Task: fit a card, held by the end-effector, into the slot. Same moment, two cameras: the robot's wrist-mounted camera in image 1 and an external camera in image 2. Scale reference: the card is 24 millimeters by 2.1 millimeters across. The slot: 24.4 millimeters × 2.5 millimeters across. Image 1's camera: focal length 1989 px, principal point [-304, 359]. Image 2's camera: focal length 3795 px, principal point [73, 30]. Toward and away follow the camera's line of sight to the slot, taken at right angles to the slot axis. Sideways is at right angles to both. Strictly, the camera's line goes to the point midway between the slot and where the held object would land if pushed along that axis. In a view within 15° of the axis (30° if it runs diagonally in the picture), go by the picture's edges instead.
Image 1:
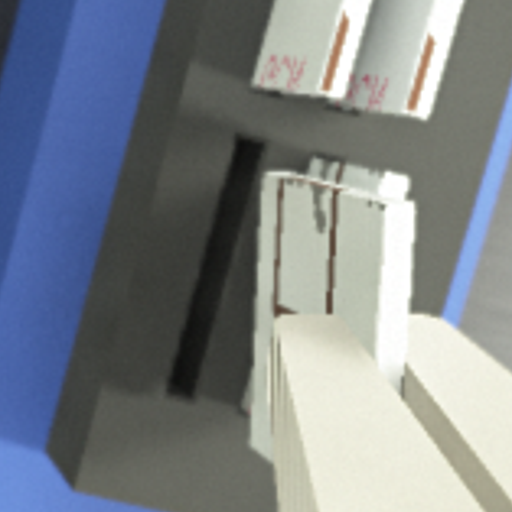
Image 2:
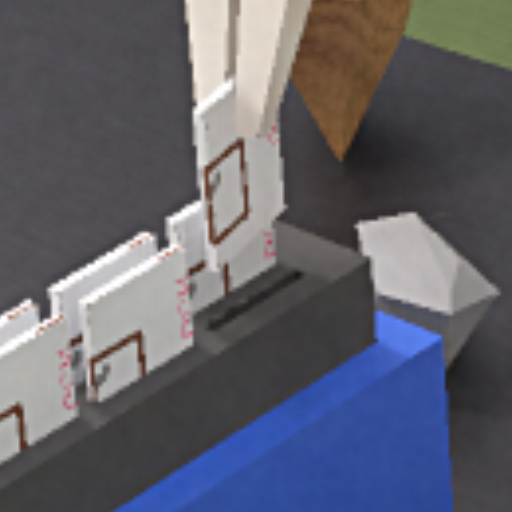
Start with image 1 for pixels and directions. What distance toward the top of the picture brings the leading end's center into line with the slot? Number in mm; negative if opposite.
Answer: 1
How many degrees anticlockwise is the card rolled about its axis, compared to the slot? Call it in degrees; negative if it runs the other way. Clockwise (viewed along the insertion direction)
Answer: 13
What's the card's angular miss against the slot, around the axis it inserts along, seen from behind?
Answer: 13 degrees counterclockwise
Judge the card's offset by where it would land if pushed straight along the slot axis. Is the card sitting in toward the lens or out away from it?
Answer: out
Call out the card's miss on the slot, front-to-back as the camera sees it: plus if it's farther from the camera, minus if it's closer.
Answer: +3 mm
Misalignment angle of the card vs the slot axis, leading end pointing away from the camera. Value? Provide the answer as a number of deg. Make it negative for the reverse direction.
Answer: 0
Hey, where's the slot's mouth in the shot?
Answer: [215, 270]
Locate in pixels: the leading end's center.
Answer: [267, 309]
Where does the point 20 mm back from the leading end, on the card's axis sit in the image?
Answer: [338, 345]
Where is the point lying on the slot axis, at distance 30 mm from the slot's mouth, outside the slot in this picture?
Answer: [309, 316]
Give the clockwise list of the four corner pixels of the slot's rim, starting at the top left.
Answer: [238, 137], [265, 143], [193, 400], [166, 394]
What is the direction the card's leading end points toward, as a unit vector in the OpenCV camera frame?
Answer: [0.01, -0.16, 0.99]
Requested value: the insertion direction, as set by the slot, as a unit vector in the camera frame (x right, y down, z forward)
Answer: [0.02, -0.16, 0.99]
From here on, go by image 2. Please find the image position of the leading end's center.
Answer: [246, 239]
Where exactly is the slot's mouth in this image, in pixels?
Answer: [254, 299]
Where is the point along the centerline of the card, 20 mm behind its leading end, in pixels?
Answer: [238, 140]
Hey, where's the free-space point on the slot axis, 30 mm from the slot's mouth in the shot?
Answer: [242, 151]
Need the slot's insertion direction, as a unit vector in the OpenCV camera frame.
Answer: [0.09, 0.89, 0.45]
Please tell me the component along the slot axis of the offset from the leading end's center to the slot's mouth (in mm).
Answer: 11
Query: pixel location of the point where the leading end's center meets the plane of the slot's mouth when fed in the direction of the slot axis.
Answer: [251, 290]
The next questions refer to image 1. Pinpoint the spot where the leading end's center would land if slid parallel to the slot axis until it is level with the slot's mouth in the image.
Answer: [237, 293]
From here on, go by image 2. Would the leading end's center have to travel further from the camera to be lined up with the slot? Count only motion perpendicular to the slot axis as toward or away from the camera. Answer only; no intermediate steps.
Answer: No
